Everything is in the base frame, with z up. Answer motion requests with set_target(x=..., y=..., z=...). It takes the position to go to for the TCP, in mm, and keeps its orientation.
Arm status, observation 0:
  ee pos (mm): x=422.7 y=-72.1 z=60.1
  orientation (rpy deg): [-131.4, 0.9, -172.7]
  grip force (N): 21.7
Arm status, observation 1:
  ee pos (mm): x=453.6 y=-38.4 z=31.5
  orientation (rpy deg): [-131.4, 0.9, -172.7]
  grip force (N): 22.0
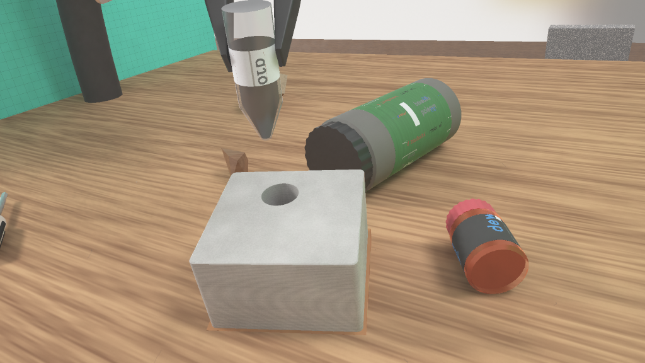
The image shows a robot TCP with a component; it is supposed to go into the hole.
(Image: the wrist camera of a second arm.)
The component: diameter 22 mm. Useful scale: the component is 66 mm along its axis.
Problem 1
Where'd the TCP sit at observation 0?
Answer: x=422.7 y=-72.1 z=60.1

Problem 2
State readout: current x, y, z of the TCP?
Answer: x=453.6 y=-38.4 z=31.5
